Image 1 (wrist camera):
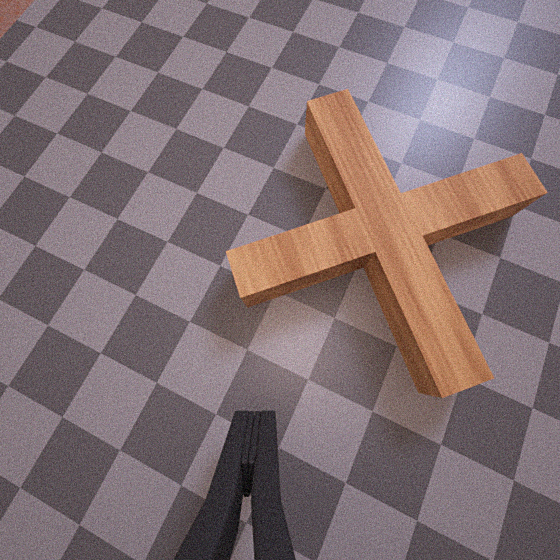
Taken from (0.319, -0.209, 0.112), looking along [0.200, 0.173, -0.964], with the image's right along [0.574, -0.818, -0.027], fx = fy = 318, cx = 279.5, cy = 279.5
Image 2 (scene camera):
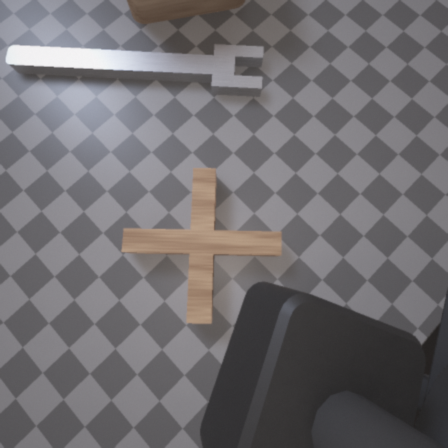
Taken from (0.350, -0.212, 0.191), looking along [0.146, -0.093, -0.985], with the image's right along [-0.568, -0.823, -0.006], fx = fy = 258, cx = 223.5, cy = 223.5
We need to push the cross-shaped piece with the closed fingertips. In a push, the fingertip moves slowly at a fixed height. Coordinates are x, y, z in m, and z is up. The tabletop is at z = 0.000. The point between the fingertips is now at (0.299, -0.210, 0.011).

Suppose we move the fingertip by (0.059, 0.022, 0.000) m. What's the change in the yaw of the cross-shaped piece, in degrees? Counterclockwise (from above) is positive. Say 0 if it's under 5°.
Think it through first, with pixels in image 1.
The push goes from (255, 426) to (306, 234).
In image 1, it goes mostly up.
The center of mass is at (381, 232).
The push's line passes left of the center of mass.
Pushing up, left of the center of mass, turns it clockwise.
Answer: -20

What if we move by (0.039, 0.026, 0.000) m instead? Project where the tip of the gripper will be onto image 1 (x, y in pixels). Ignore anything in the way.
(261, 273)
